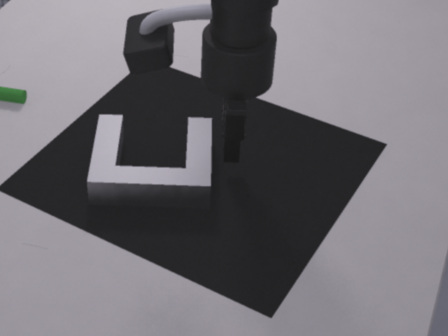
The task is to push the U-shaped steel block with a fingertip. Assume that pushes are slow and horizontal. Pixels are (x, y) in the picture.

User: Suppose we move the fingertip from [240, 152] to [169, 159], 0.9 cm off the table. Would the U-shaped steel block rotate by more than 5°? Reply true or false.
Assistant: true
